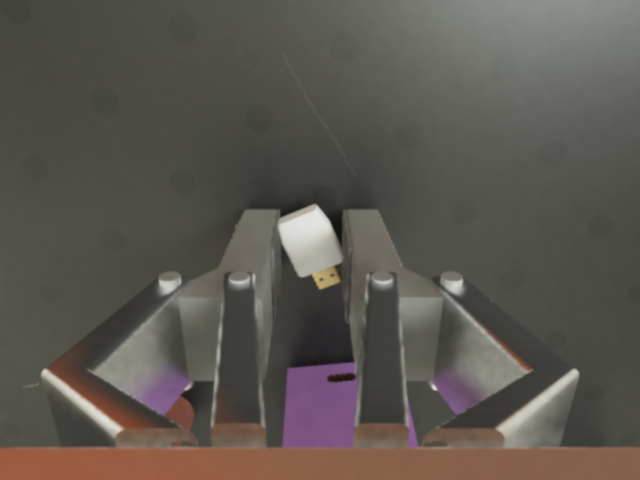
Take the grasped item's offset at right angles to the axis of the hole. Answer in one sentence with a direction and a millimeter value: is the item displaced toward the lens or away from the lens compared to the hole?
It is displaced 1 mm away from the lens.

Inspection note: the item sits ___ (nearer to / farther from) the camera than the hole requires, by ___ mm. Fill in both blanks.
Farther from, 1 mm

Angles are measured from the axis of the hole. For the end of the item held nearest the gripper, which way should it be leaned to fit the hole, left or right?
right
